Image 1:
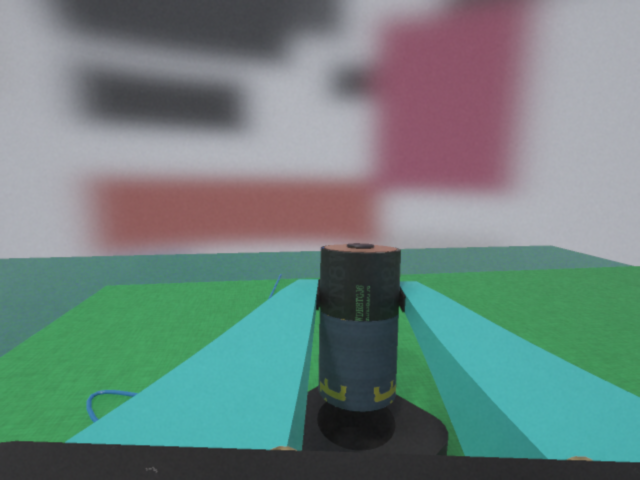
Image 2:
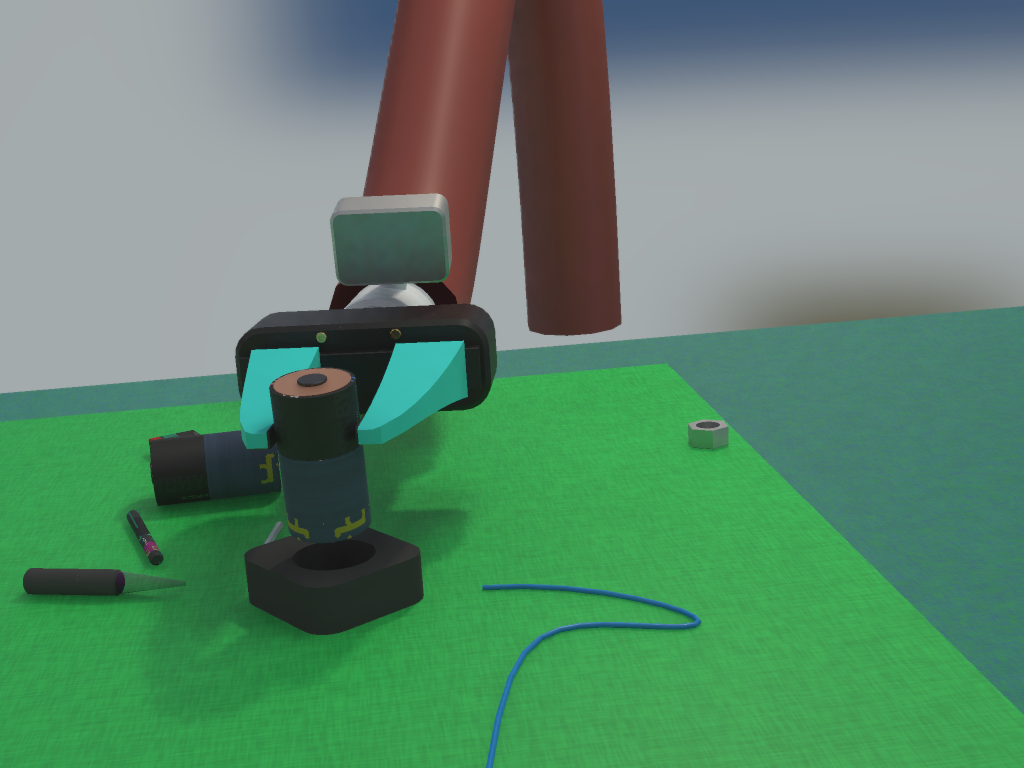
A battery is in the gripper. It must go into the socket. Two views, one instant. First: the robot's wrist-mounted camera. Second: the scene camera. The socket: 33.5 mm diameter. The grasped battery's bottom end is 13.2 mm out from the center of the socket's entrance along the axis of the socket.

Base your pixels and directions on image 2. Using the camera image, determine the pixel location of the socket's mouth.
(334, 554)

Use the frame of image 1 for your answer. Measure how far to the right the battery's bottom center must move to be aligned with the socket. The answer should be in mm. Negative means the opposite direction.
0

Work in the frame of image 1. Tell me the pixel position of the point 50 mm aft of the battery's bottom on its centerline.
(359, 273)

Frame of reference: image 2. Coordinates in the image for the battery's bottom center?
(330, 524)

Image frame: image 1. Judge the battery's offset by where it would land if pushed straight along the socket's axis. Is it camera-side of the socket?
No.

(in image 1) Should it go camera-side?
Yes.

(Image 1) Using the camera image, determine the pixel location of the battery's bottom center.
(356, 389)

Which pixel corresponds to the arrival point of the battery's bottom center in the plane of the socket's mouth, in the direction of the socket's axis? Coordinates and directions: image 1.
(355, 416)

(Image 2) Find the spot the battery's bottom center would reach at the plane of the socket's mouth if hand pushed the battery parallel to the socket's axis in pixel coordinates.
(333, 556)

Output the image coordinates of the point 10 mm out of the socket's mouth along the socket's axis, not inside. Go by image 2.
(331, 531)

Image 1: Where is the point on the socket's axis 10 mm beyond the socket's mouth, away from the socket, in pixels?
(356, 398)

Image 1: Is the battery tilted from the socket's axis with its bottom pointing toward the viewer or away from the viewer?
Toward

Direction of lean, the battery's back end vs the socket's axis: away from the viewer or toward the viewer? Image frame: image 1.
Away

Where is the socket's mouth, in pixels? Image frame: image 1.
(355, 418)

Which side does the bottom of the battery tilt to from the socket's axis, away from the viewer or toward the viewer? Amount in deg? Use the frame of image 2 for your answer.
Away, 6.1°

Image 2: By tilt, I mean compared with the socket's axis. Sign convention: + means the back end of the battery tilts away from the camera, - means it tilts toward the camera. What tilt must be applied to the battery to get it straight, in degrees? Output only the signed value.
+6.1
